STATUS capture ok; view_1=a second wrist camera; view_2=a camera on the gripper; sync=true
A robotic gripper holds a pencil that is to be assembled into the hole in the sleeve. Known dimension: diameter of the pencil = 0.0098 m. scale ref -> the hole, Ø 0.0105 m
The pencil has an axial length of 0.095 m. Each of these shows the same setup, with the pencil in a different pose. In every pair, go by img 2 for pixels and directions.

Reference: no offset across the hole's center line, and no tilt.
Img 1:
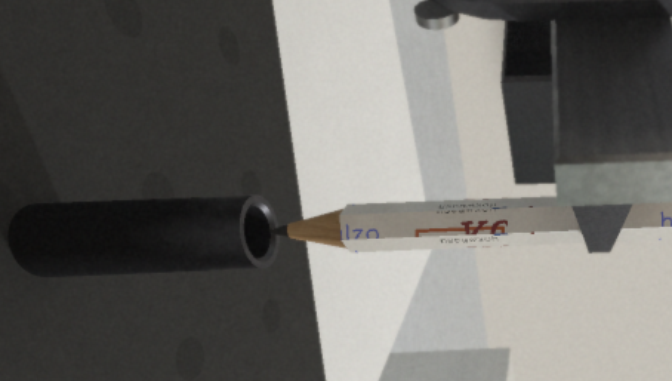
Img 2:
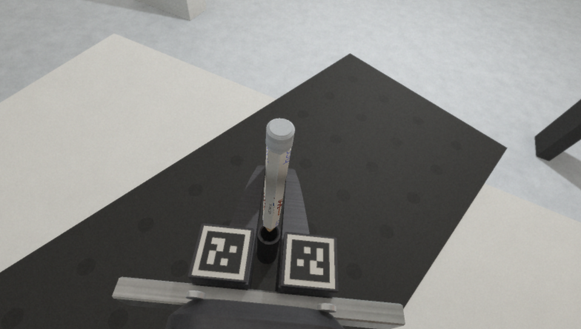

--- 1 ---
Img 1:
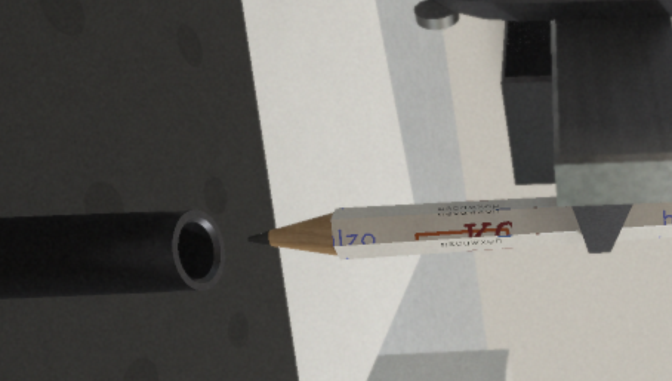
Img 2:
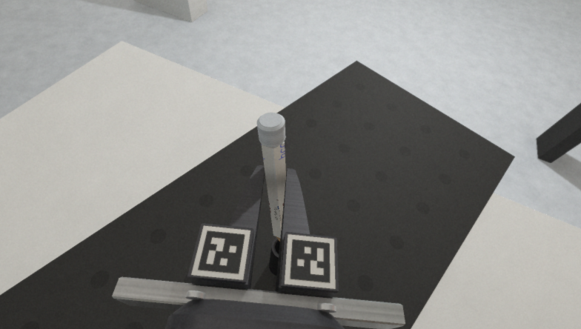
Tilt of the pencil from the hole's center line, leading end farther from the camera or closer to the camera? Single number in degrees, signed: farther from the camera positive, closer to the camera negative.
-5
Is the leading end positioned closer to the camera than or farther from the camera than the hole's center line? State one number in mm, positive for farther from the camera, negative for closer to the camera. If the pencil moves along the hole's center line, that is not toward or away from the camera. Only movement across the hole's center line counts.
-0.9
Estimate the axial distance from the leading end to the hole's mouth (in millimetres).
8.5 mm

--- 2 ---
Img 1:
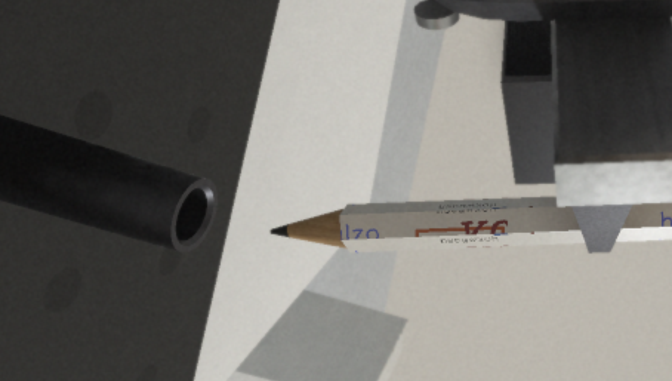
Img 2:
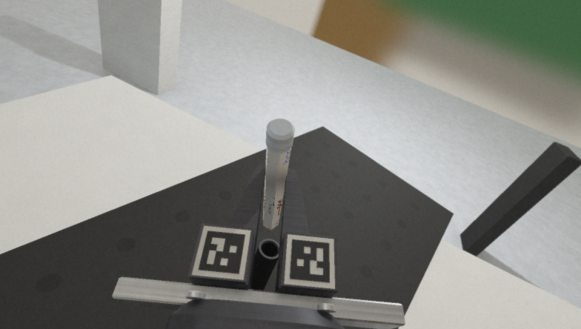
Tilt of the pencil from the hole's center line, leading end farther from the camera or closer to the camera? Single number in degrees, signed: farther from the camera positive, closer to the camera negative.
21
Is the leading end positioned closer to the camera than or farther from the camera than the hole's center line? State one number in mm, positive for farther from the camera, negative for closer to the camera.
2.1
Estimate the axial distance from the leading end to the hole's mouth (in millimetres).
11.8 mm

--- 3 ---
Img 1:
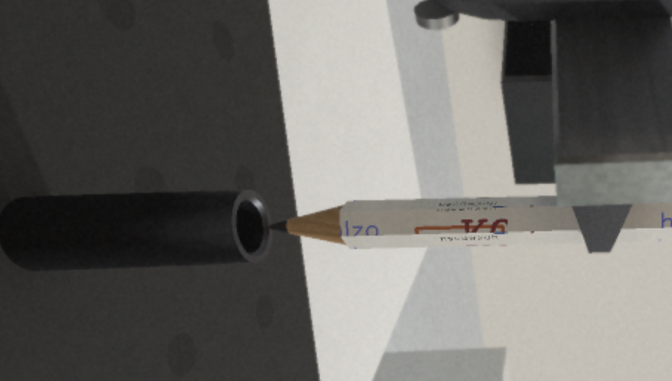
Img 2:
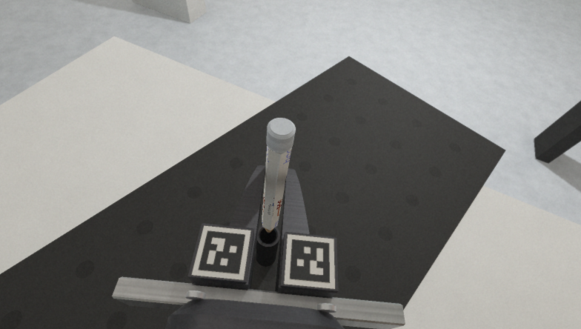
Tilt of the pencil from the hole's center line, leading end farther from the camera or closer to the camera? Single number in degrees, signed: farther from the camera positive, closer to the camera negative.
0
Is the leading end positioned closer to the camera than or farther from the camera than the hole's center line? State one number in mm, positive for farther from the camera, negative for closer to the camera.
0.3
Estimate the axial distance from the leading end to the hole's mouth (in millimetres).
3.2 mm

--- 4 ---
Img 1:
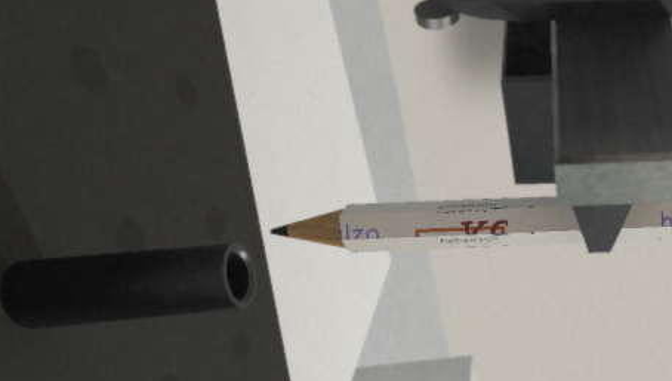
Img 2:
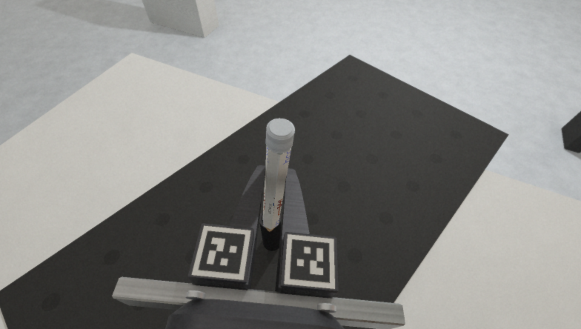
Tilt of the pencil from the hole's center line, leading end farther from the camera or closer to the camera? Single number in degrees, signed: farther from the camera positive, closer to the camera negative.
2
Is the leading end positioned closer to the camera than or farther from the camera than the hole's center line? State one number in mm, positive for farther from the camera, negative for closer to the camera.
-14.5
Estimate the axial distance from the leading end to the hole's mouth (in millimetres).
12.5 mm

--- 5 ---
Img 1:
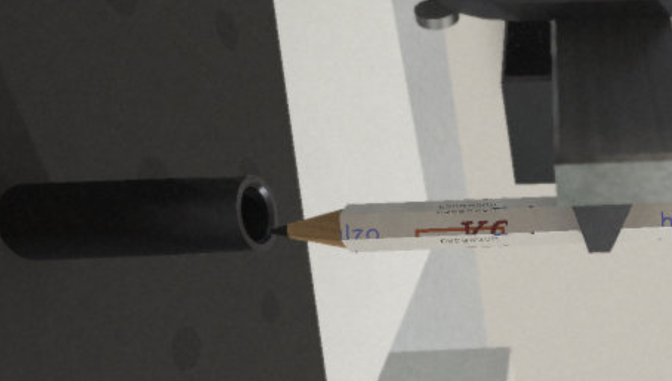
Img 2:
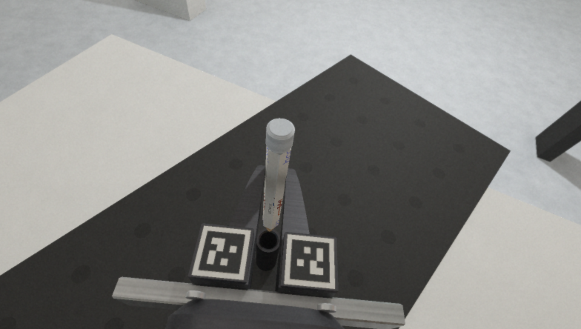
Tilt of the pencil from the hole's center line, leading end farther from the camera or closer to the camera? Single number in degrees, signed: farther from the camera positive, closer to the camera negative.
0
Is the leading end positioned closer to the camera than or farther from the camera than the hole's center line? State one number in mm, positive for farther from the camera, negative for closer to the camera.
5.2
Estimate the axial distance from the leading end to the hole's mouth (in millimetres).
0.1 mm
